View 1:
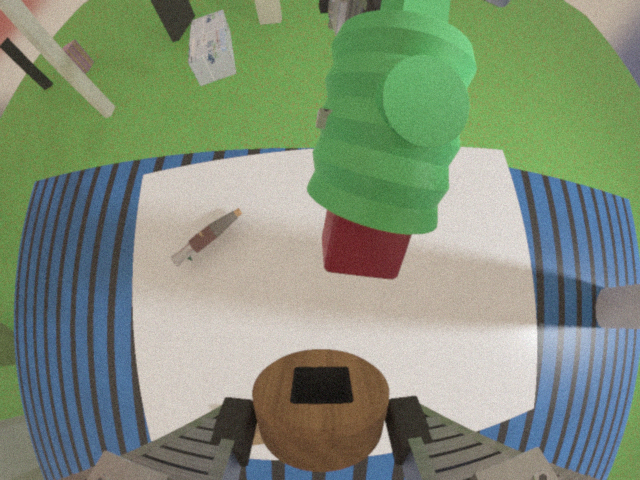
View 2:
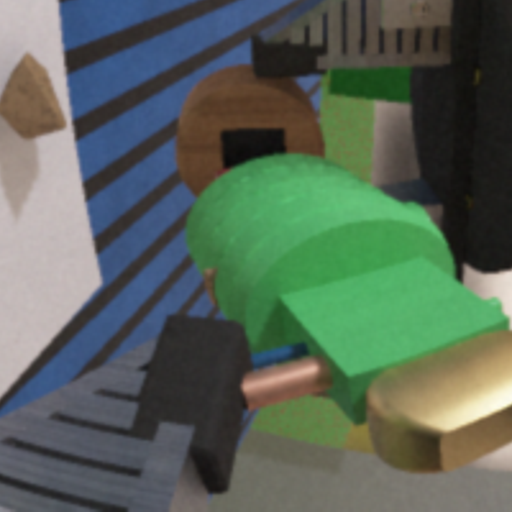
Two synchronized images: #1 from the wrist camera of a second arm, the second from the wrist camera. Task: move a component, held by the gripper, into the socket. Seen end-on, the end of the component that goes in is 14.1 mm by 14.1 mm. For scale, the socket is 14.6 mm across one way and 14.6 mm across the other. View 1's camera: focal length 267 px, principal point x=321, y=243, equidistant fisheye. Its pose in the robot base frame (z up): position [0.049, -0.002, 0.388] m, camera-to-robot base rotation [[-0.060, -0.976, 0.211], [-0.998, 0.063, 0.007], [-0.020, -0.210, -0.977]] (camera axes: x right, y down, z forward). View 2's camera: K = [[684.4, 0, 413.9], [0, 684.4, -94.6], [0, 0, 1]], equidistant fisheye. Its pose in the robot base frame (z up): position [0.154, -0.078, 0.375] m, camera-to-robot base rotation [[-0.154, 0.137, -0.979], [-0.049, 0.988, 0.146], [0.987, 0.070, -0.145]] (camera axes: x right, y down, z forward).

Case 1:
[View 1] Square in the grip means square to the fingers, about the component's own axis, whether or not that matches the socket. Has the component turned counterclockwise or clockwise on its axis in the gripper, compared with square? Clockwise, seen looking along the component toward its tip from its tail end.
Counterclockwise
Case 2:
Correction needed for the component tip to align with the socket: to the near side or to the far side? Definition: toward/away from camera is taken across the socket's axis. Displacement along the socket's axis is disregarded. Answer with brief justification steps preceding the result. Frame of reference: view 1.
View 1: tip at x=356, y=258, socket at x=321, y=383
View 2: tip at x=257, y=200, socket at x=254, y=157
Let g be the gap along the axis, d the offset away from view 1's camera, and s the offset to the right in view 1
s ≈ 7.1 mm
In view 1 it looks 24.3 mm out along the axis: 0.75 g + 0.66 d - 0.05 s = 24.3
In view 2 it looks -0.1 mm across the axis (right is positive): -1.0 d + 0.1 s = -0.1
Solving: g = 32.2 mm, d = 0.8 mm
Final answer: Near side
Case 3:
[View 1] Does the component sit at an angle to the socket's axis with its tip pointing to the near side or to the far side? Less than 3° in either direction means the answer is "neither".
Far side
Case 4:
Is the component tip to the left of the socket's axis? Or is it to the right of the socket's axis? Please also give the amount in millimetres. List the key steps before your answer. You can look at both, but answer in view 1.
Tip at x=356, y=258, socket at x=321, y=383
Gap along the axis ≈ 32.0 mm
Pushed straight in, it lands at x=350, y=382
Its miss has a component of 28.9 px right
Scale that way ≈ 4.07 px/mm
Offset = 28.9 / 4.07 = 7.1 mm
Final answer: Right, 7.1 mm
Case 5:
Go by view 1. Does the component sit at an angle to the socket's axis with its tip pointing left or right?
Left
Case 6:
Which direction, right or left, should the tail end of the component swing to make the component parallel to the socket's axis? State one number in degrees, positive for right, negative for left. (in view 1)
-11
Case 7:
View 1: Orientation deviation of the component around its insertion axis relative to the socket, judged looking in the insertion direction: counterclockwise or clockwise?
counterclockwise
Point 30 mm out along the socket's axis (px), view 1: x=320, y=268
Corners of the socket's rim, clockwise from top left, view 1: x=294, y=366, x=348, y=366, x=354, y=403, x=289, y=403
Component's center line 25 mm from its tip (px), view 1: x=385, y=132
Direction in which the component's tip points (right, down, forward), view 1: [-0.17, 0.89, 0.43]
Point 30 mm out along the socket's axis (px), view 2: x=260, y=227
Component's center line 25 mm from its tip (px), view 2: x=307, y=252
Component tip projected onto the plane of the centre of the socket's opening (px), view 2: x=251, y=128
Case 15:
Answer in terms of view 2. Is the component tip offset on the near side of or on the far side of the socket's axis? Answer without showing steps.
Near side
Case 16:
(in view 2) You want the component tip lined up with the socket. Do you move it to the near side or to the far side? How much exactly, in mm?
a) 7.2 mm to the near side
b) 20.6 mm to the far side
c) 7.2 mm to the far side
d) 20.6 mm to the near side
c
